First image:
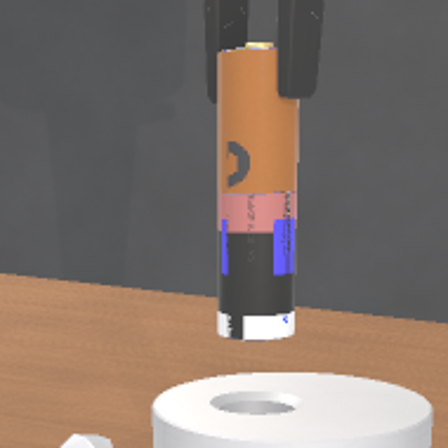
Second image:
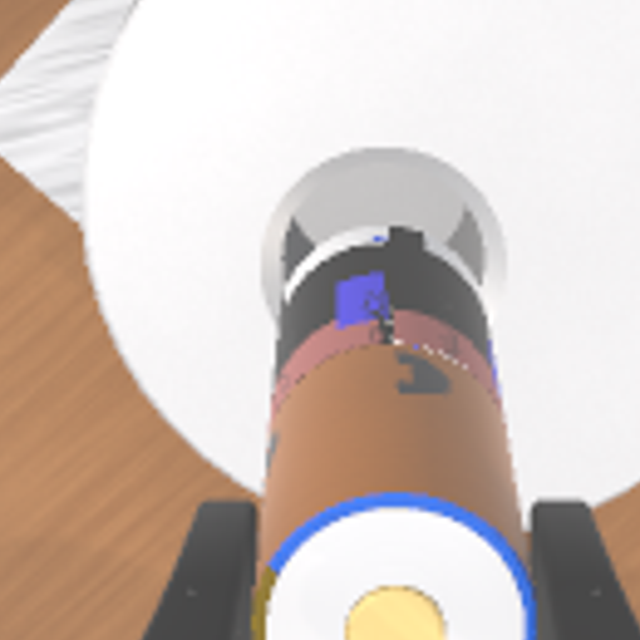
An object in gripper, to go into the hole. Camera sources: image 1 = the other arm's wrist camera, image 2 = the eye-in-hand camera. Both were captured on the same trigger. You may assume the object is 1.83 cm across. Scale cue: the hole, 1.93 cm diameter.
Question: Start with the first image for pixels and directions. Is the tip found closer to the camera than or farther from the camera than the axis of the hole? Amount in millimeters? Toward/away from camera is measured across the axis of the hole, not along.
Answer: 0.0 mm
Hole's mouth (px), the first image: (256, 402)
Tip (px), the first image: (255, 334)
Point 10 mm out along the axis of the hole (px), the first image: (257, 362)
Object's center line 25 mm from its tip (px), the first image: (257, 229)
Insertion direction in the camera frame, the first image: [0.03, 0.96, 0.29]
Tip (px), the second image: (382, 325)
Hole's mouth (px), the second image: (383, 267)
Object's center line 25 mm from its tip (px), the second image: (386, 419)
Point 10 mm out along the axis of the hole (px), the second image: (385, 298)
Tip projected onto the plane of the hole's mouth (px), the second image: (379, 271)
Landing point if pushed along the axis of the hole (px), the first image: (255, 402)
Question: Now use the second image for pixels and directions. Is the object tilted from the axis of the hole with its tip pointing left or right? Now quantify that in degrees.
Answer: 0.2 degrees right
